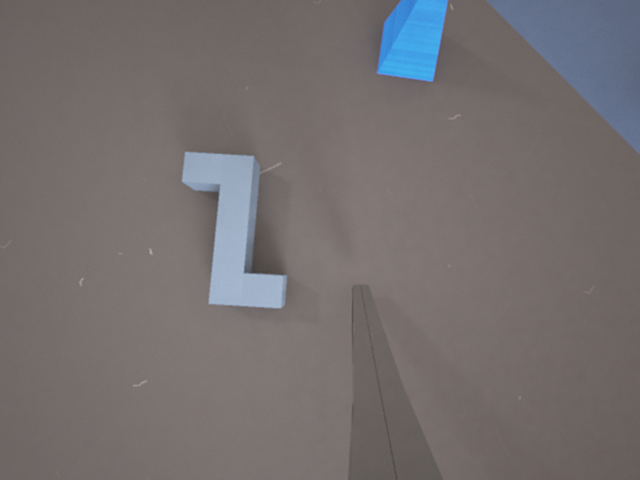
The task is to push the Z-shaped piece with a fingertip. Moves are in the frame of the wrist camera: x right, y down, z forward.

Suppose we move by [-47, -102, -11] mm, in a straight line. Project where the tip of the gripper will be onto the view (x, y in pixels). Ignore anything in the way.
[273, 96]

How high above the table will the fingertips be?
33 mm

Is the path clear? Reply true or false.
true

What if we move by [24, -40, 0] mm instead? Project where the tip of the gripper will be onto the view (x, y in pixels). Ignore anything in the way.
[402, 215]

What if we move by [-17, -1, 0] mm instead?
[329, 285]

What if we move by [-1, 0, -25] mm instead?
[364, 296]
